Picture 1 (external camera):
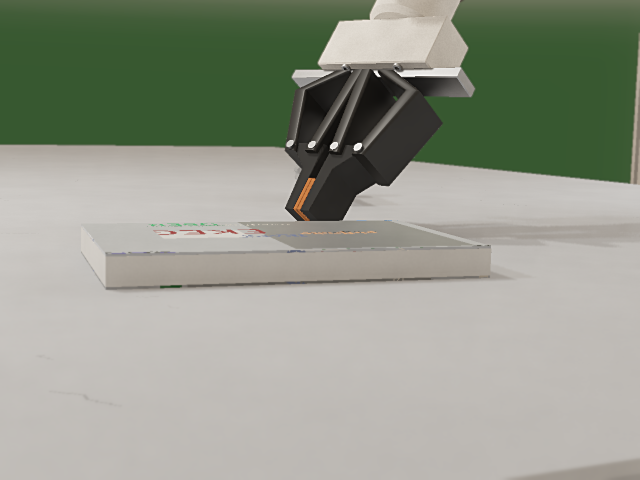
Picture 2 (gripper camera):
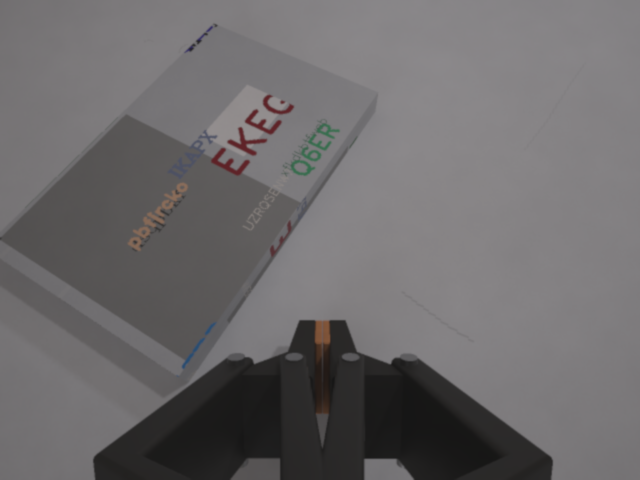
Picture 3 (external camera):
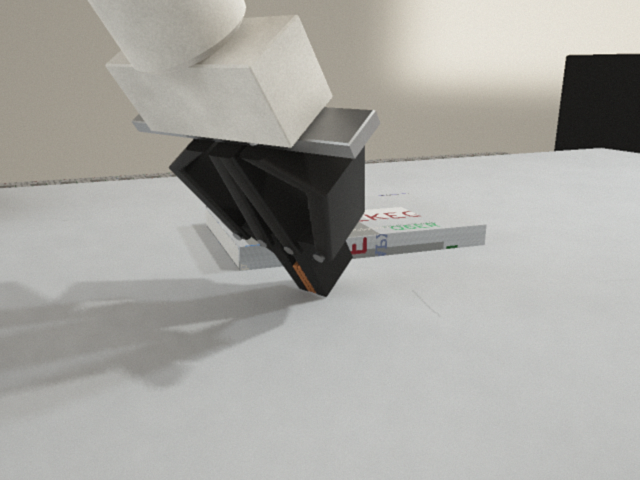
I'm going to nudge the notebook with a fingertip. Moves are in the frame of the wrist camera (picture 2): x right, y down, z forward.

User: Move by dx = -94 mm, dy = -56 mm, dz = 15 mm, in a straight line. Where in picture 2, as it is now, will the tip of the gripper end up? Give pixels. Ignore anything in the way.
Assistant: (75, 196)

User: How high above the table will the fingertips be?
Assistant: 19 mm

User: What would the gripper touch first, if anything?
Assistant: The notebook

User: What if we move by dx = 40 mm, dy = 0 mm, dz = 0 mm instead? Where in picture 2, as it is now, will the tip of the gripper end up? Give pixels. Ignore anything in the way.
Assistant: (438, 352)

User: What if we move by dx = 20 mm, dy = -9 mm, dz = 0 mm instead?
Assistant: (379, 325)

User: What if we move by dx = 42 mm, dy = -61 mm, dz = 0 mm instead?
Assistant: (443, 177)
